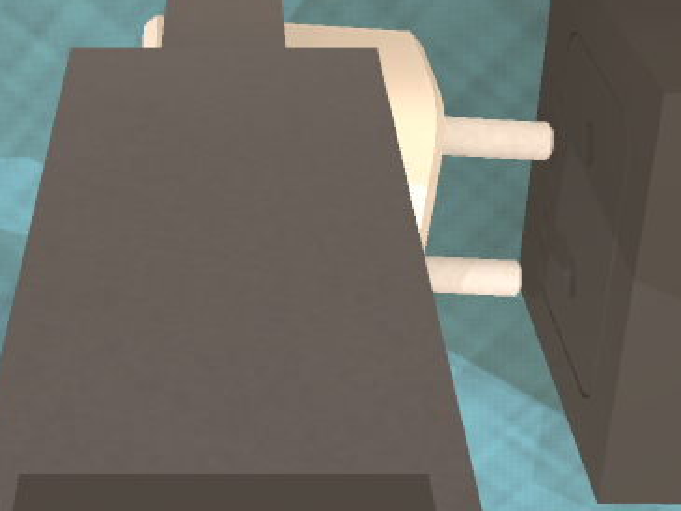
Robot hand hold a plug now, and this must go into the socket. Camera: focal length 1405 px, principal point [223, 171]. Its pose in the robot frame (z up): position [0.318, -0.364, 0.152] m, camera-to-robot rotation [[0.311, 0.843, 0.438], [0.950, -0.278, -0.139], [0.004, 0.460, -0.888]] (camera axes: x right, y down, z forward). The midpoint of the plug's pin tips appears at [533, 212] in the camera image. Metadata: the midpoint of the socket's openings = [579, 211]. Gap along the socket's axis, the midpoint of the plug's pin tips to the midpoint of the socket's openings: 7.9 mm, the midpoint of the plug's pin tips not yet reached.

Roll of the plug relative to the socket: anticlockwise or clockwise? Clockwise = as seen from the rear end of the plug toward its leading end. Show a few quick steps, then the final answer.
Across its leading end, its midline runs from [515, 292] to [553, 125]
Matched to the socket, that would run from [516, 294] to [552, 124]
So it's rolled about 2° clockwise
So: clockwise
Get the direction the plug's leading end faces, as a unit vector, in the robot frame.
[0.39, 0.92, -0.04]
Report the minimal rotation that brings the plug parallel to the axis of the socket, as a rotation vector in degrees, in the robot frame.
[2, -1, 5]
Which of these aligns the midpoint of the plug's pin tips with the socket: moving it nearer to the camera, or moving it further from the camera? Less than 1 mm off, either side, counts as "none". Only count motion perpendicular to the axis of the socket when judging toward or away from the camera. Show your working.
Leading end at [533, 212], socket at [579, 211]
Gap along the axis ≈ 7.9 mm
Pushed straight in, it lands at [600, 212]
Its miss has a component of 21.1 px nearer to the camera
Scale that way ≈ 2.18 px/mm
Offset = 21.1 / 2.18 = 9.7 mm
So: further
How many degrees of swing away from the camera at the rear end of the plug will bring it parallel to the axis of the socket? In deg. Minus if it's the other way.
4
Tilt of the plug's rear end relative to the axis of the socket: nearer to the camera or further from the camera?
nearer
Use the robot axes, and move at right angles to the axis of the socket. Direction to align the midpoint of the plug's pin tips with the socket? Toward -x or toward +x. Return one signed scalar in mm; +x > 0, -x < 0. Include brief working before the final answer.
Move toward the bottom of the picture ≈ 0.0 mm, along [0.83, -0.28, 0.48]
Move further from the camera ≈ 9.7 mm, along [0.46, -0.15, -0.87]
x: 0.0 × 0.83 + 9.7 × 0.46 = 4.5 mm
So: 4.5
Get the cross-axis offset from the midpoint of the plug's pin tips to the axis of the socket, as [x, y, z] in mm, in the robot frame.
[4.4, -1.5, -8.5]
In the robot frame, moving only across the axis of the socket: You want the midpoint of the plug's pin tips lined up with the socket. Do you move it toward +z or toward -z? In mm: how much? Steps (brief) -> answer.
Move toward the bottom of the picture ≈ 0.0 mm, along [0.83, -0.28, 0.48]
Move further from the camera ≈ 9.7 mm, along [0.46, -0.15, -0.87]
z: 0.0 × 0.48 + 9.7 × -0.87 = -8.4 mm
So: 8.4 mm -z
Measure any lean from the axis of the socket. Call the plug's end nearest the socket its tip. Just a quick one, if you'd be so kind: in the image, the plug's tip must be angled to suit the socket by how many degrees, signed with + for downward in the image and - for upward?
-3°
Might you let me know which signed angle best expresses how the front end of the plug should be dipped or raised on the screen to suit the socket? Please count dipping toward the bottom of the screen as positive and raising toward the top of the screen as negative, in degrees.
-3°
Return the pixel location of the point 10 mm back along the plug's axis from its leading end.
[451, 207]
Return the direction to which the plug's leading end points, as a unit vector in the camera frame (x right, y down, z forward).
[1.00, 0.05, 0.08]
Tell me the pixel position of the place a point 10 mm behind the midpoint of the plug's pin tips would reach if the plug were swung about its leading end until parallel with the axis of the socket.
[449, 211]
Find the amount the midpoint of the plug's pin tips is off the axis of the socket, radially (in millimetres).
9.7
